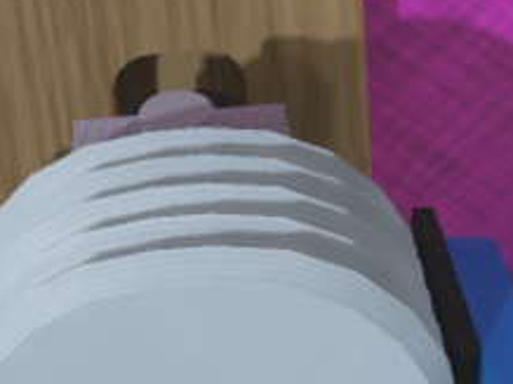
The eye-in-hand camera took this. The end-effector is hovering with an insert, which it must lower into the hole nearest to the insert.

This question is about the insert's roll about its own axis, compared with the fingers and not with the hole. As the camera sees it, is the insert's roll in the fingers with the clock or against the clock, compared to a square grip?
against the clock
